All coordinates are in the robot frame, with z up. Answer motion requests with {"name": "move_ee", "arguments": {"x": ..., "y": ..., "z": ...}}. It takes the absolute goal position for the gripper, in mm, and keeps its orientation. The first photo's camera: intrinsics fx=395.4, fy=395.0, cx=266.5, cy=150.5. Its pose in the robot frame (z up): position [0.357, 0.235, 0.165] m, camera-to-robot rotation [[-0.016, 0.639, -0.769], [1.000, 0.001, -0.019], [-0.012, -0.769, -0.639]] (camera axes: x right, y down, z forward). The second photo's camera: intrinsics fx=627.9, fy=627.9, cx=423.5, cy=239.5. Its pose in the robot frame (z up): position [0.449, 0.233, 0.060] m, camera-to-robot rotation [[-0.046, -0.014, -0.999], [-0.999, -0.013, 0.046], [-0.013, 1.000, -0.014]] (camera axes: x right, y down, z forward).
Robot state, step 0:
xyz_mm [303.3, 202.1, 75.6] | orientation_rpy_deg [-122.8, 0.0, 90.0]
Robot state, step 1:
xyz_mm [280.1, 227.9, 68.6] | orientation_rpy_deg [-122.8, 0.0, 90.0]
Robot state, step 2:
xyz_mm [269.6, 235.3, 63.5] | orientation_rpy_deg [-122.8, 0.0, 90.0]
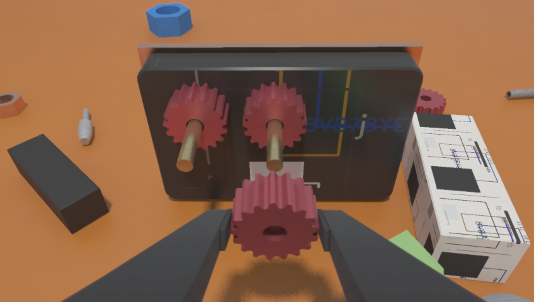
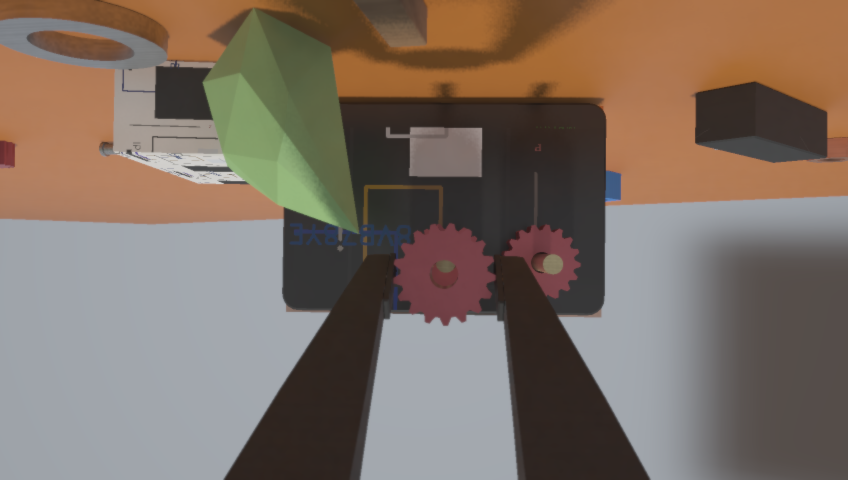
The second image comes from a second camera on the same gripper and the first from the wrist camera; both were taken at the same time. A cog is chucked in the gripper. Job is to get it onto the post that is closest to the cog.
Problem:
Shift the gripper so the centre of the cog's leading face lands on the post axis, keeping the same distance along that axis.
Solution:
{"name": "move_ee", "arguments": {"x": 269.6, "y": 235.4, "z": 61.0}}
